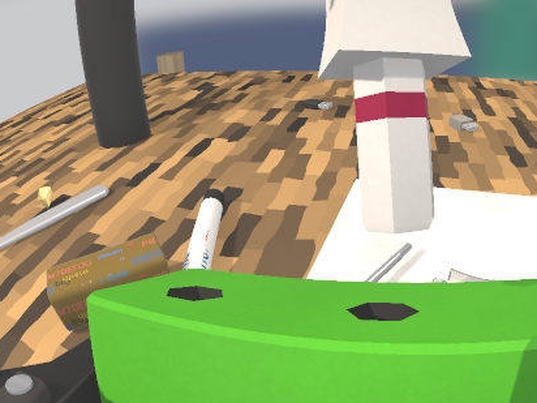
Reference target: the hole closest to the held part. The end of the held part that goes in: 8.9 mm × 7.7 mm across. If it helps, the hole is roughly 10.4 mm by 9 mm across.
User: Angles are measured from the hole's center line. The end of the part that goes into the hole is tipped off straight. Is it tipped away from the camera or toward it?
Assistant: away
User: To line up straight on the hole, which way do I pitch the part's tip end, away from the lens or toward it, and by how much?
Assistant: Toward the lens, 5°
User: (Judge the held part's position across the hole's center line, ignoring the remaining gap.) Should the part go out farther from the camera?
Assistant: Yes
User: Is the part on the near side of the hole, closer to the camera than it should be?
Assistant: Yes
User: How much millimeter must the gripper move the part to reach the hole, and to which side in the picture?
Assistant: 2.1 mm to the left
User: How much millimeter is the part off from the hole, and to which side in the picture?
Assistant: 2.1 mm to the right
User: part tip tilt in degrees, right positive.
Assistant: 3
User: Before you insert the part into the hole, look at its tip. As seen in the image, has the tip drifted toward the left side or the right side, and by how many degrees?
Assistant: The right side, 3 degrees
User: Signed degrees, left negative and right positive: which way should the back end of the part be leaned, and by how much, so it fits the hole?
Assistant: +3°
